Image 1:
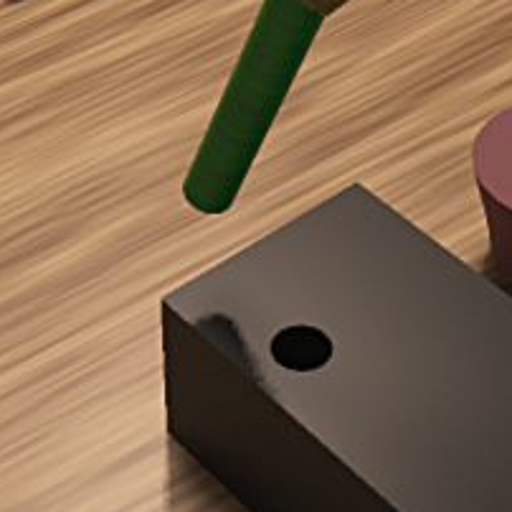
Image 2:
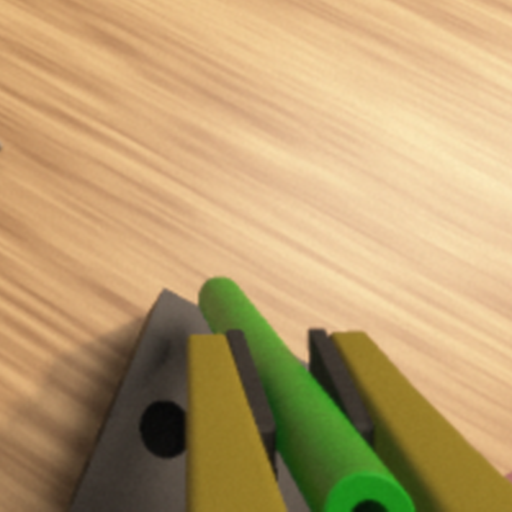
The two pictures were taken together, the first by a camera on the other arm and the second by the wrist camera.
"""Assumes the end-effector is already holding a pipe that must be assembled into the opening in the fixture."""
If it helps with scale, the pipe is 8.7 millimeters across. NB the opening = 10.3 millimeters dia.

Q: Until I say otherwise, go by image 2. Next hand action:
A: Swing the pipe's rear end 2° right and 20° toward the top of the picture, pivoting on its tip. Shift the pipe 9.8 mm left and 20.8 mm toward the bottom of the picture. Then guide it straight in.
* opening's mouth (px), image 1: (301, 348)
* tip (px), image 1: (208, 192)
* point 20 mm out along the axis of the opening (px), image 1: (306, 259)
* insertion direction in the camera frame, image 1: [0.05, 0.62, 0.78]
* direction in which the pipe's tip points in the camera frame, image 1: [-0.24, 0.45, 0.86]
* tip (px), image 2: (220, 300)
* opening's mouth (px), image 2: (165, 429)
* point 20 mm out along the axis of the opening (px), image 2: (177, 423)
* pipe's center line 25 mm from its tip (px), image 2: (241, 331)
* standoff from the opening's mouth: 18.3 mm
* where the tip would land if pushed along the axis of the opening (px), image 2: (206, 314)
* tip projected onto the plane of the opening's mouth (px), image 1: (209, 273)
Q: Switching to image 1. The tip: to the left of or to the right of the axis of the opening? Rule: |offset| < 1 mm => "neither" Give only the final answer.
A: left
